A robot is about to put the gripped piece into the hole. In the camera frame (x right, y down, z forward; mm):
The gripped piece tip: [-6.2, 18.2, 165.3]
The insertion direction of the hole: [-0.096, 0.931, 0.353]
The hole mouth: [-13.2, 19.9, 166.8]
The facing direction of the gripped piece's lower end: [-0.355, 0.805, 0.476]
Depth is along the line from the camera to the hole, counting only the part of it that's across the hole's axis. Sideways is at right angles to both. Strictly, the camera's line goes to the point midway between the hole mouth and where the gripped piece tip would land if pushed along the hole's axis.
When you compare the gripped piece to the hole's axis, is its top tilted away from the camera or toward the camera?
Toward
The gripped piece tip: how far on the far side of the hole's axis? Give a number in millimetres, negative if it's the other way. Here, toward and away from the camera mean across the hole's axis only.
-0.9
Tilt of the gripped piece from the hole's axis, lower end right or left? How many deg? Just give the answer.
15 deg left
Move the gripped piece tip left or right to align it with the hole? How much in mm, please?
6.7 mm left
